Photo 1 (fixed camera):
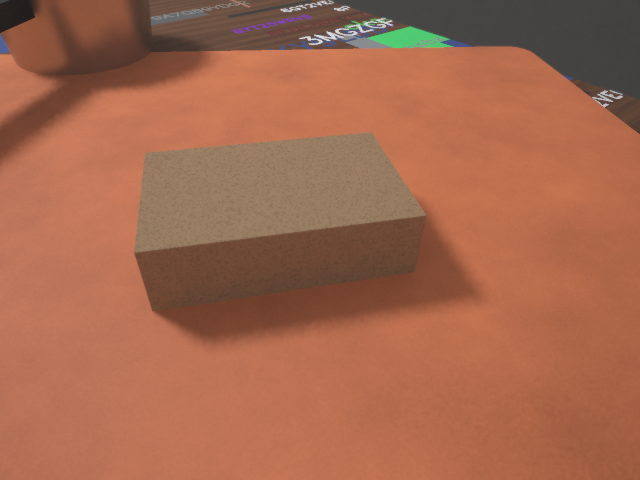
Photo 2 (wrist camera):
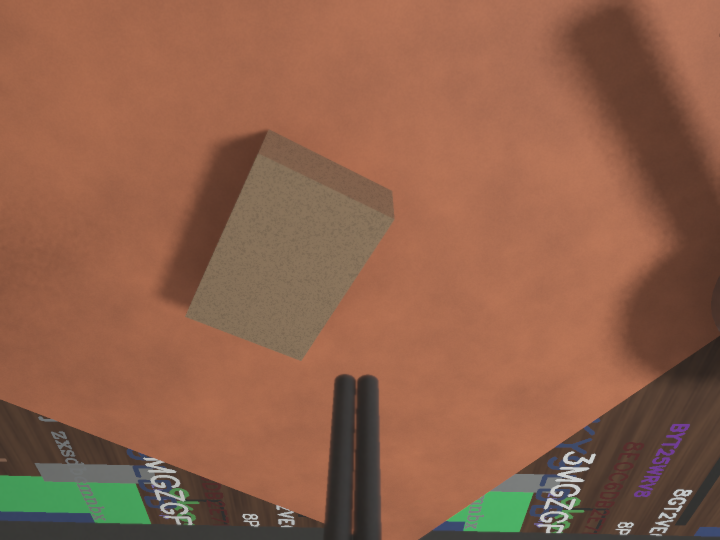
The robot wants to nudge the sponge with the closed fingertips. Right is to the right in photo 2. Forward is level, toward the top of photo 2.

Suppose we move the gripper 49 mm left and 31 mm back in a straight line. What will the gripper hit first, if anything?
Nothing
